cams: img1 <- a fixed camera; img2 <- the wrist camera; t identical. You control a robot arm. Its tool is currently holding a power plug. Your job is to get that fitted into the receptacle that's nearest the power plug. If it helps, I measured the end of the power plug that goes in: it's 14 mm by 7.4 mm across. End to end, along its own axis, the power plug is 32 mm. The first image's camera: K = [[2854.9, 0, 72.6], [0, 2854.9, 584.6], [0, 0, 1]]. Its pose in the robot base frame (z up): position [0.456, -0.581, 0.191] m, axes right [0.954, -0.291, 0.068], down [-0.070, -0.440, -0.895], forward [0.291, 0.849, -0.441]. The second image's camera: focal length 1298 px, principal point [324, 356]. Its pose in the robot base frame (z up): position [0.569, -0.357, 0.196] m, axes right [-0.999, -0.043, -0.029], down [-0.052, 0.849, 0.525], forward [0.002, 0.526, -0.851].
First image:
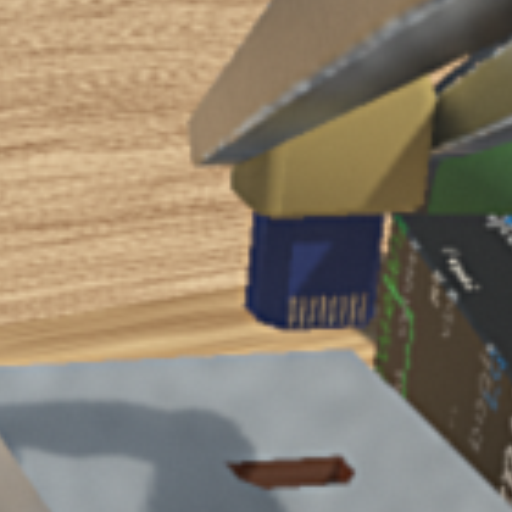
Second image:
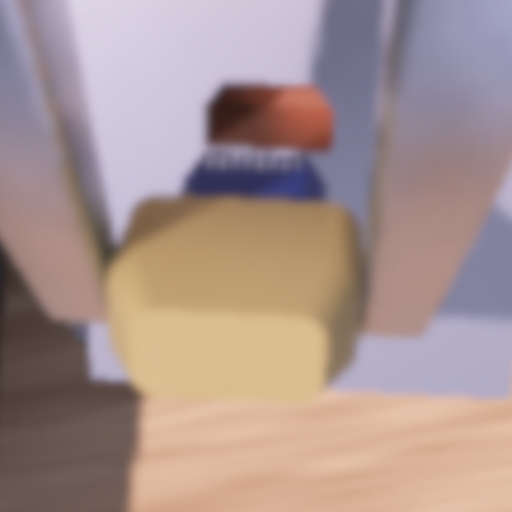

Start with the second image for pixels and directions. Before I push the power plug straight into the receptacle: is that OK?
Yes. It's lined up and straight, so push it straight in.
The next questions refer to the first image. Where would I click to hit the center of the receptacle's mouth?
[295, 472]
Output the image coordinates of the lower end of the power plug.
[313, 318]
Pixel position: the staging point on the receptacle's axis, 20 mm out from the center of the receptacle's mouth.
[313, 310]
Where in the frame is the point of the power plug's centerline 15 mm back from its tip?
[327, 190]
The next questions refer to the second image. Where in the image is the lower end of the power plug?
[255, 186]
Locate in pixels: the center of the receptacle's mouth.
[268, 117]
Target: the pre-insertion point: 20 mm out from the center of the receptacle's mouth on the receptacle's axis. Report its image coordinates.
[255, 192]
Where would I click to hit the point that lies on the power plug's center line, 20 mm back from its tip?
[239, 282]
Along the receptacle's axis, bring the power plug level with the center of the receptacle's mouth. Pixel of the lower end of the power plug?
[268, 115]
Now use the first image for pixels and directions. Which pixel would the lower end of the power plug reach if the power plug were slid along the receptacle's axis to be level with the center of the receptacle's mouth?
[295, 473]
